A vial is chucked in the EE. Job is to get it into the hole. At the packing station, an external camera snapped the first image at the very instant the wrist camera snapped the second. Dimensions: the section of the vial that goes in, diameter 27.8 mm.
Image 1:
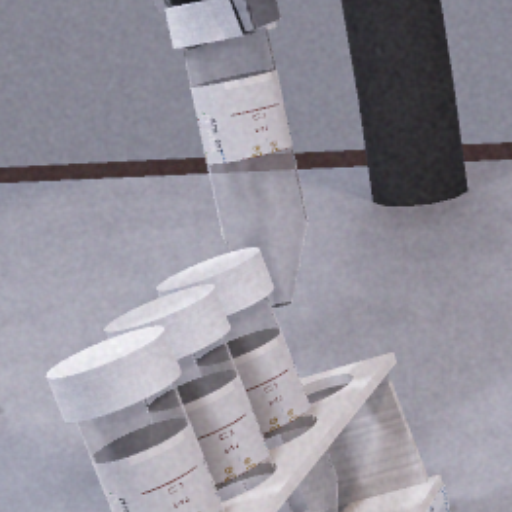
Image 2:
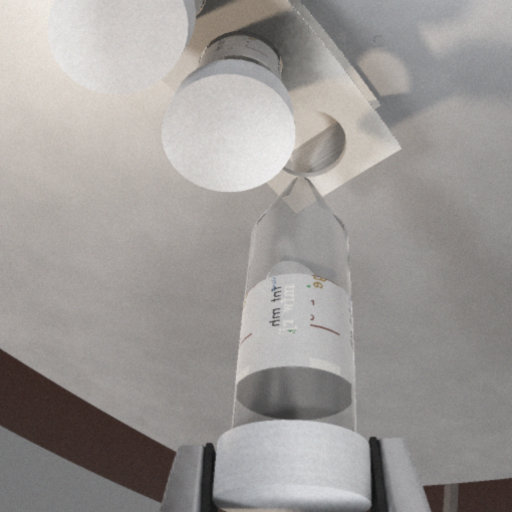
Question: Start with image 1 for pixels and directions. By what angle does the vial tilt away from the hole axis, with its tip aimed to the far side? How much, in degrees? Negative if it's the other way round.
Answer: -1
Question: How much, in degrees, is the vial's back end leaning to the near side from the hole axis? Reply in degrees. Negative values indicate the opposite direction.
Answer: -1
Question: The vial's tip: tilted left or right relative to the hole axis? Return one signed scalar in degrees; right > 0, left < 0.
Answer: -9
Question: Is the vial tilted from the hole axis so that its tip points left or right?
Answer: left
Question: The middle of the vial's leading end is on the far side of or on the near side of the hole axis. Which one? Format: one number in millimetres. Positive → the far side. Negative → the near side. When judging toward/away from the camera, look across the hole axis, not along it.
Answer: -3.9
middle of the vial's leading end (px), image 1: (281, 304)
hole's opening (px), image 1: (311, 392)
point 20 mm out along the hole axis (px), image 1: (289, 336)
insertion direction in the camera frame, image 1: [0.35, 0.93, 0.11]
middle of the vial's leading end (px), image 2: (301, 185)
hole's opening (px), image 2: (308, 144)
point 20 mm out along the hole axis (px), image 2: (311, 170)
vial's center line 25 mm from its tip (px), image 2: (299, 239)
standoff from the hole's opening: 31.4 mm
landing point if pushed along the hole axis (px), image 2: (297, 142)
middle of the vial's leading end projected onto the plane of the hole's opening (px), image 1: (316, 393)
